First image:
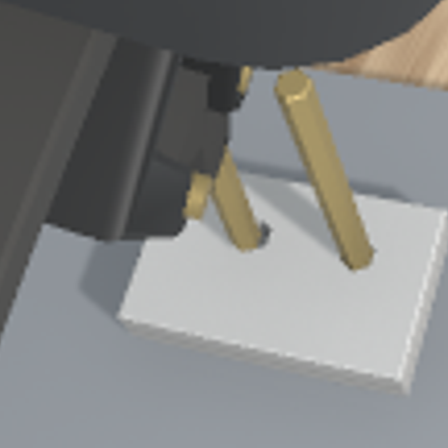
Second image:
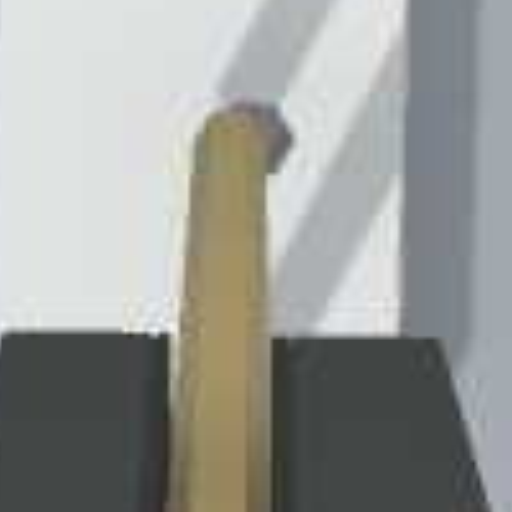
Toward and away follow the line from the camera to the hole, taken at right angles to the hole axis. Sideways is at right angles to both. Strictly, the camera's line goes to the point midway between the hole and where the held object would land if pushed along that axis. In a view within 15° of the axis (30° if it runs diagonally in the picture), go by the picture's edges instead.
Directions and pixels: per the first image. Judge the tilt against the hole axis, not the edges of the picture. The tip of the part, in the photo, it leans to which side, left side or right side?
left

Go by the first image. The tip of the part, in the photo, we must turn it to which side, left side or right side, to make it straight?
right

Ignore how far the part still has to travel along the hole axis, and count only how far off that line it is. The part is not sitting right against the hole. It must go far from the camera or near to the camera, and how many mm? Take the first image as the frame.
Far from the camera, by 0.9 mm.

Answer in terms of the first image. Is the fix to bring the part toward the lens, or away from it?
Away from the lens, 0.9 mm.

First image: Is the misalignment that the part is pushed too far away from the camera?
No

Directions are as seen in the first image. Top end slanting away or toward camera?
toward

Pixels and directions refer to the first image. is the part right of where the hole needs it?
no

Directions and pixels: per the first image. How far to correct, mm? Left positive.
-1.4 mm
